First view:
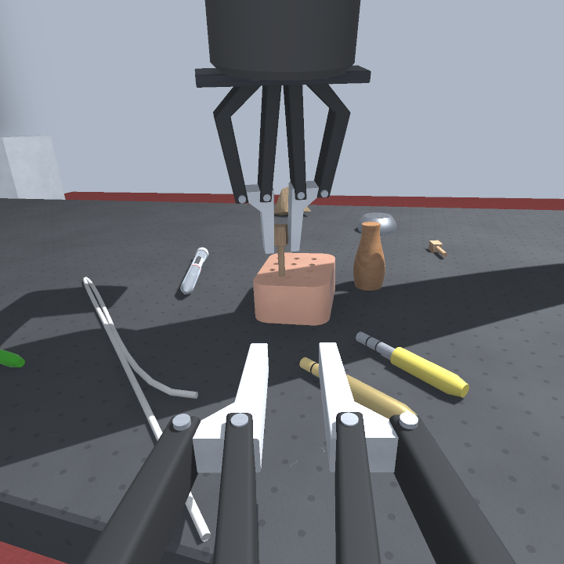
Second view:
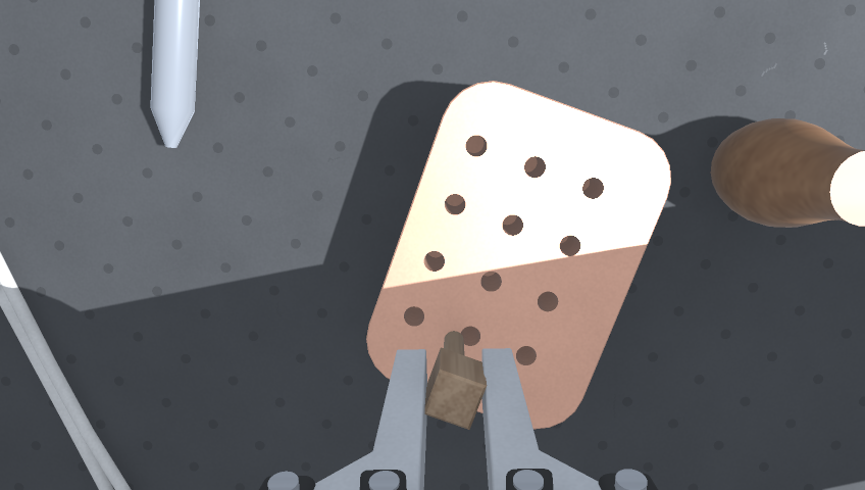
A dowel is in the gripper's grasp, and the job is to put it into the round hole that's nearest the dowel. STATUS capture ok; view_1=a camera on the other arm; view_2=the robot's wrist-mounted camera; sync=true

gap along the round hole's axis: 1.9 mm
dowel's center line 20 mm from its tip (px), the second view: (454, 370)
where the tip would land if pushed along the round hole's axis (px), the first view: (282, 277)
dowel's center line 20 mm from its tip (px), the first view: (280, 248)
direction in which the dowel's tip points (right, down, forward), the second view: [0.02, -0.18, 0.98]
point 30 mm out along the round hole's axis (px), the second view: (474, 382)
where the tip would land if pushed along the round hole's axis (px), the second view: (453, 337)
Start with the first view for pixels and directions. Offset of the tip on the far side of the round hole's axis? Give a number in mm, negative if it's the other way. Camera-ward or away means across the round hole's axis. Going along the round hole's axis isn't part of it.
-1.0
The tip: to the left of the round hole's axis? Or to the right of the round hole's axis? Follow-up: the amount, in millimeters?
3.8 mm left
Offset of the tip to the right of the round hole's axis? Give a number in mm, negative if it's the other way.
-3.8
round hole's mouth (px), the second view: (470, 336)
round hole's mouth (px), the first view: (287, 277)
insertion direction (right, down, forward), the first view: [0.04, 0.93, 0.37]
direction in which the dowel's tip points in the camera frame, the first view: [0.04, 0.93, 0.37]
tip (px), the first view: (281, 275)
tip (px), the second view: (453, 340)
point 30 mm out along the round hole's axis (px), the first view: (286, 236)
